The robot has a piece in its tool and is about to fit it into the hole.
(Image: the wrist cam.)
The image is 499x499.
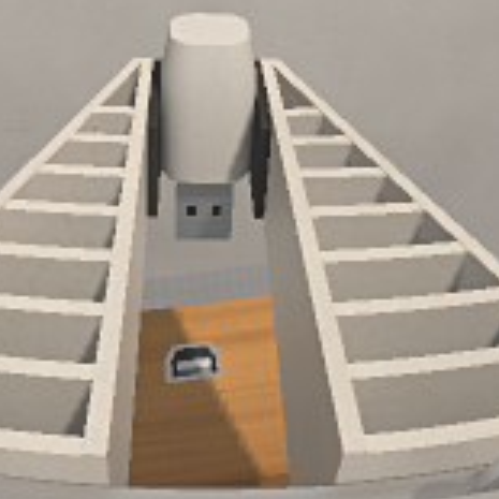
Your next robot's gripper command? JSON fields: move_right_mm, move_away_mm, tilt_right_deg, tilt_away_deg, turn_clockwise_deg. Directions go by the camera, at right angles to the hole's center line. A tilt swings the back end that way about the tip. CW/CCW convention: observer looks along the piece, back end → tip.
{"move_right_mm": -4.5, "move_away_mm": 10.3, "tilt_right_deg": -7, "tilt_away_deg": 3, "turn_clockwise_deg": -5}
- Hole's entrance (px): (193, 361)
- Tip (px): (202, 225)
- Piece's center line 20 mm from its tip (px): (206, 114)
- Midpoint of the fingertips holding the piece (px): (205, 103)
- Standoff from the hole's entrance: 41 mm
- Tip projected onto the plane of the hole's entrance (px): (223, 397)
